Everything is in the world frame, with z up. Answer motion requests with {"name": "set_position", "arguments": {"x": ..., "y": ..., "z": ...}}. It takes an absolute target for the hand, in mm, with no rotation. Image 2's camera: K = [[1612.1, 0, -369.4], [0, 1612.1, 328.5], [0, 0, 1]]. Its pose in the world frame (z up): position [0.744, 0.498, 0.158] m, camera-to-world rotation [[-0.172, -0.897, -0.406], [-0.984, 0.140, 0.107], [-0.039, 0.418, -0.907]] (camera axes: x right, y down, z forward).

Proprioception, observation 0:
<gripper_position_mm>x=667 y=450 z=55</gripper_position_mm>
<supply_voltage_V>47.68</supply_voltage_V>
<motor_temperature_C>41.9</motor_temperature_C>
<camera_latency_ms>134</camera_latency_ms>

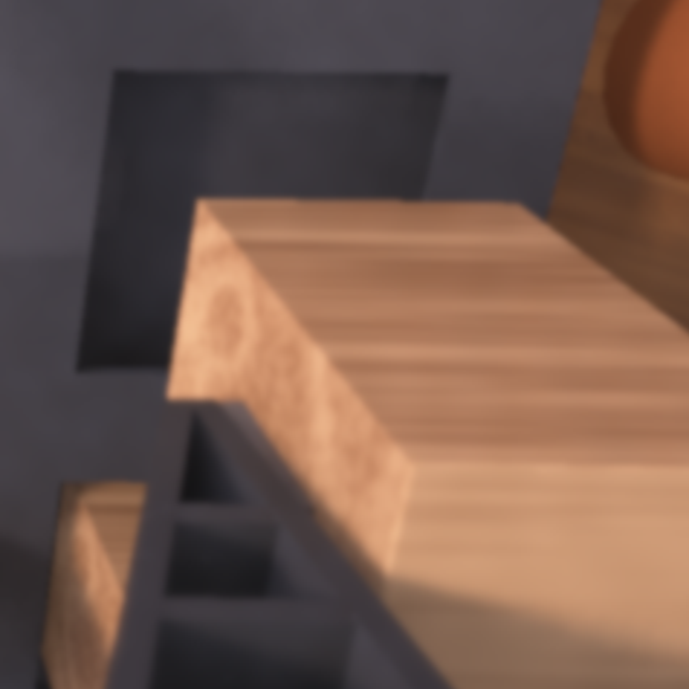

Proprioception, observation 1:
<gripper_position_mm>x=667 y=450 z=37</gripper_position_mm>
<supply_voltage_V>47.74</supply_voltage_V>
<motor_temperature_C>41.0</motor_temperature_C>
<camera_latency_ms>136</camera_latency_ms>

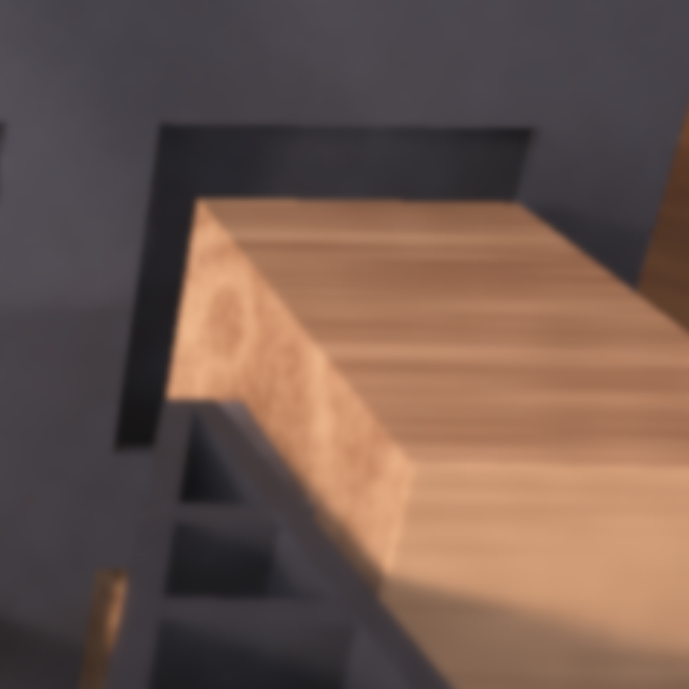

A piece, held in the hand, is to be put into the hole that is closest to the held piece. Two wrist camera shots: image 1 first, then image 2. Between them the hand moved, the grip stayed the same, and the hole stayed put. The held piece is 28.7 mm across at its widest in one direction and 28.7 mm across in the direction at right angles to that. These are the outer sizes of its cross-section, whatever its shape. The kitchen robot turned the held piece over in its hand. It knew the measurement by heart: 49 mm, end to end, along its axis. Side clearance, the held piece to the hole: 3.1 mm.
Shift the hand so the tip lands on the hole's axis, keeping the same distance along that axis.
{"name": "set_position", "arguments": {"x": 670, "y": 450, "z": 37}}
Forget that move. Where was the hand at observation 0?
x=667 y=450 z=55
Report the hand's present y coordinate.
450
